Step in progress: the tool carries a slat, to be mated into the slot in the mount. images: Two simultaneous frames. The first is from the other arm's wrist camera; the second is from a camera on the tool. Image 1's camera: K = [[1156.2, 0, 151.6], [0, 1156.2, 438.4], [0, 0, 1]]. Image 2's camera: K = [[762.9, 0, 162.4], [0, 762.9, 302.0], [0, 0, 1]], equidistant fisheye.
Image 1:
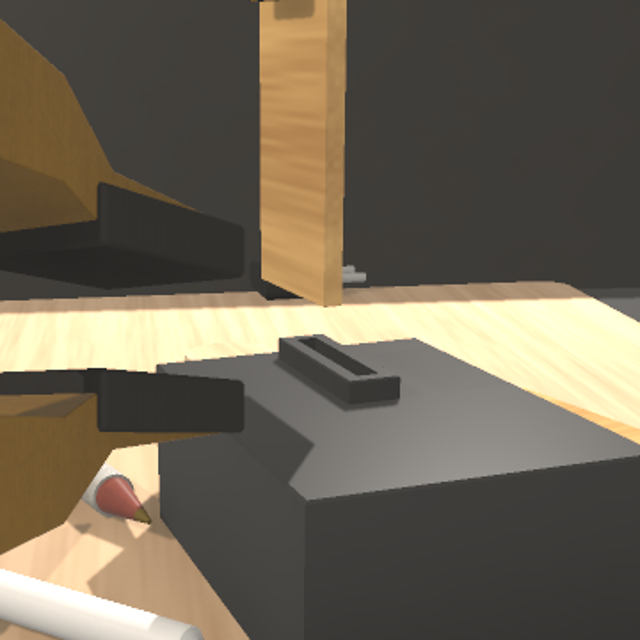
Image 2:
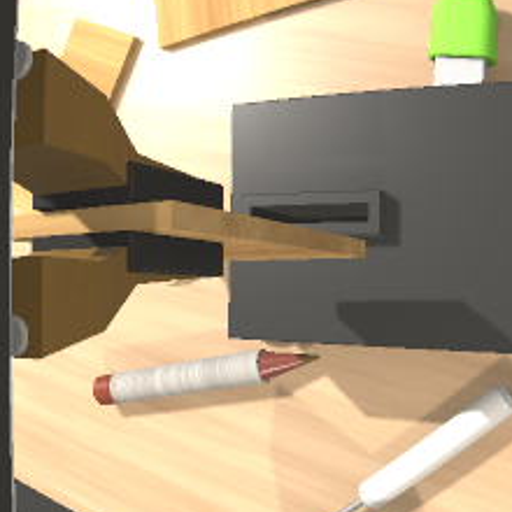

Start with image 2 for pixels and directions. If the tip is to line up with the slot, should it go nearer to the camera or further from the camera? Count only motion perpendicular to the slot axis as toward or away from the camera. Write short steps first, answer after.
Image 2: tip at x=300, y=251, slot at x=307, y=213
Image 1: tip at x=299, y=291, slot at x=335, y=355
Let g be the gap along the axis, d the offset away from image 2's camera, and s the offset downward in image 2
s ≈ 10.3 mm
In image 2 it looks -0.8 mm out along the axis: 0.4 g + 0.91 d - 0.05 s = -0.8
In image 1 it looks 14.3 mm out along the axis: 0.97 g + 0.25 d - 0.05 s = 14.3
Solving: g = 17.3 mm, d = -7.9 mm
Final answer: further
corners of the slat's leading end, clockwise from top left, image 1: x=261, y=279, x=277, y=277, x=341, y=305, x=323, y=307
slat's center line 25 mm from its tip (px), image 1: x=299, y=179
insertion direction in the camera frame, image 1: [0.03, 0.95, 0.32]
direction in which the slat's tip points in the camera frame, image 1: [0.04, 0.95, 0.32]
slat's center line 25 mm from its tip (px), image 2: x=257, y=245
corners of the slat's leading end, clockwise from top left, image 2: x=240, y=245, x=365, y=240, x=365, y=257, x=240, y=260
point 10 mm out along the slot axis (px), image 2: x=293, y=209
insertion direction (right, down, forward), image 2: [0.55, 0.00, 0.83]
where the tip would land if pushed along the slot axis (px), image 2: x=325, y=254
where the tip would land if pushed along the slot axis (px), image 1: x=298, y=366
